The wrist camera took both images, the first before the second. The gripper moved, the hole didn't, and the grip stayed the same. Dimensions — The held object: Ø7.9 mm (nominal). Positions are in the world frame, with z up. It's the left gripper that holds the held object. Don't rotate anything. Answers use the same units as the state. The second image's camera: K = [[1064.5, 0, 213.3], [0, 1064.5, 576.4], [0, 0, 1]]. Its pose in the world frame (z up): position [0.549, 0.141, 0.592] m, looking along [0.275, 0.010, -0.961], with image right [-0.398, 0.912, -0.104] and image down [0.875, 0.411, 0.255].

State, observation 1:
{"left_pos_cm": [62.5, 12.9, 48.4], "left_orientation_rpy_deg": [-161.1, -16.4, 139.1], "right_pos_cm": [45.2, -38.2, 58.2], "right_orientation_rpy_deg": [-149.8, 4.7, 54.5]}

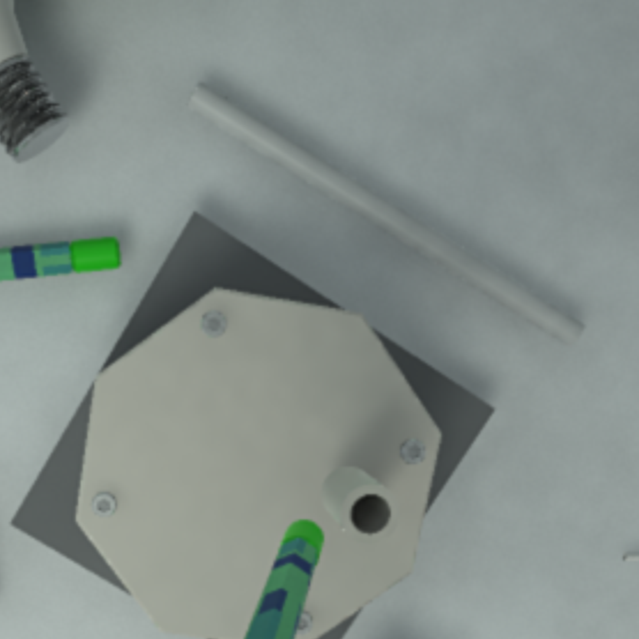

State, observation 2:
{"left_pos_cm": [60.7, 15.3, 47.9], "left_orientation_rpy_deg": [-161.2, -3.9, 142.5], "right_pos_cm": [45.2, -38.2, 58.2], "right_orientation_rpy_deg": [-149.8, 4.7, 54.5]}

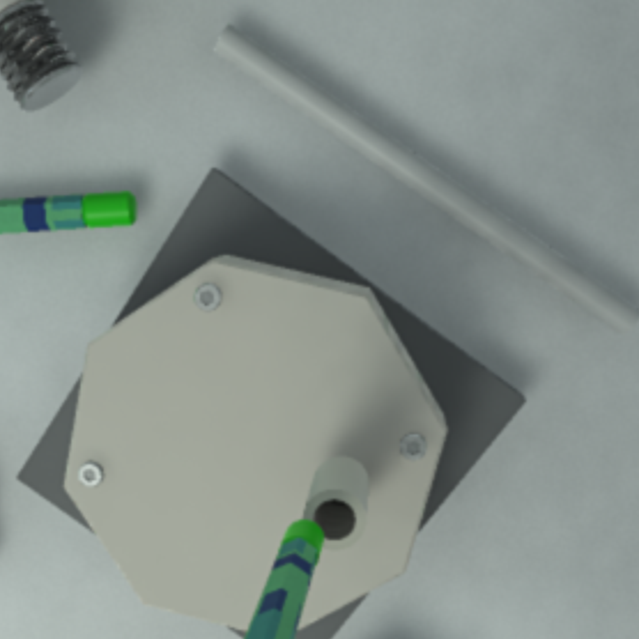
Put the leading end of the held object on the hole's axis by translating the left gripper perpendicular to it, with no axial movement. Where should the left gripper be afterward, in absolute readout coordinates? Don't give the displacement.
[60.2, 15.7, 48.0]
